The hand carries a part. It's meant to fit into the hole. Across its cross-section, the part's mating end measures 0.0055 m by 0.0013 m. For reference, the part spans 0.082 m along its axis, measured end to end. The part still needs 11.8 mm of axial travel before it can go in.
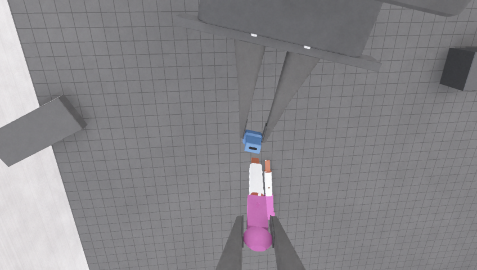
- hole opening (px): (252, 148)
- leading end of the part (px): (255, 158)
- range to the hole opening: 20.7 cm
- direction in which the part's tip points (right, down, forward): [0.04, -0.38, 0.92]
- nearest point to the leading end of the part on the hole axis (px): (253, 155)
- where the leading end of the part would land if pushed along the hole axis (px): (254, 151)
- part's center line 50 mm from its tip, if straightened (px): (257, 201)

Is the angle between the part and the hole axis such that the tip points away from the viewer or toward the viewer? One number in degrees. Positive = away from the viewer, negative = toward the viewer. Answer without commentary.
-0.6

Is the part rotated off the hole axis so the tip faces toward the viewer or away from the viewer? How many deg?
toward, 0.6°

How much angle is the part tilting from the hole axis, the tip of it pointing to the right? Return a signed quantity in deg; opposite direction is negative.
+0.8

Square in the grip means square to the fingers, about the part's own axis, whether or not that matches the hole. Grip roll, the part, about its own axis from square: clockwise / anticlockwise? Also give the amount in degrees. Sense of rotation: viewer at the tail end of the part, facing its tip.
Hard to tell from this view: somewhere between 28.0° clockwise and 6.0° anticlockwise. A closer look or another angle would help.

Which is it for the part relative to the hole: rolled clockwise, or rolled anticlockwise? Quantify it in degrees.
Unclear from this view: probably between 13.0° clockwise and 21.0° anticlockwise. I'd look again from closer, or from another side.

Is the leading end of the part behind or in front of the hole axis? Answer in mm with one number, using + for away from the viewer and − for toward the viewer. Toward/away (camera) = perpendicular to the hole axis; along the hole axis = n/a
+2.3

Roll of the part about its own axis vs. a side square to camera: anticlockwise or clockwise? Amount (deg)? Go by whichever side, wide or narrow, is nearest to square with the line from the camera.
Can't tell exactly from this view: probably between 17.0° clockwise and 18.0° anticlockwise. A closer look or another angle would help.
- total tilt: 1.0°
